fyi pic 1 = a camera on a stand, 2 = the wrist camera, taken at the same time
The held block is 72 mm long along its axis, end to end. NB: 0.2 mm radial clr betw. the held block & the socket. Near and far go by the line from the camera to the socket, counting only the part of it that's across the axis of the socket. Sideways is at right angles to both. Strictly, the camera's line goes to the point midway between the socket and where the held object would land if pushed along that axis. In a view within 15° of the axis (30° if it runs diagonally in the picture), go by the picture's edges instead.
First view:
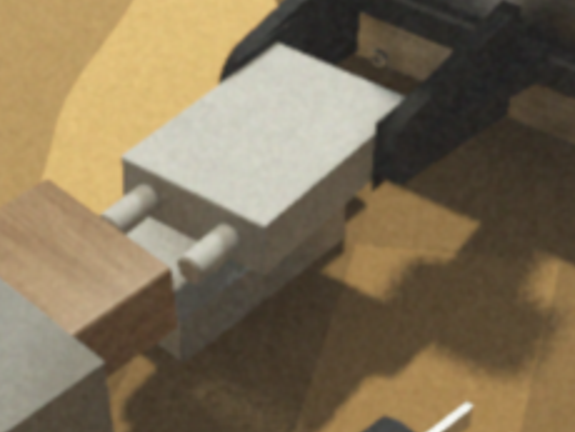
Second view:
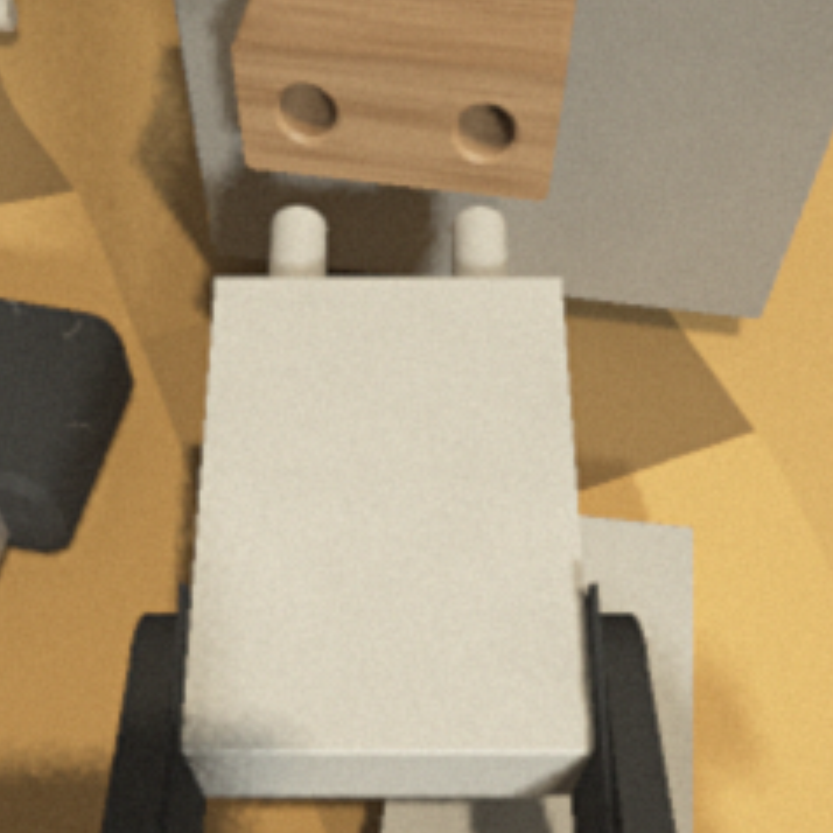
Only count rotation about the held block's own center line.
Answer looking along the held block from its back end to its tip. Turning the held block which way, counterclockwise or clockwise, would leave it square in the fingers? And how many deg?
0°
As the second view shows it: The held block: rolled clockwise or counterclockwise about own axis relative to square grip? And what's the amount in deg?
0°
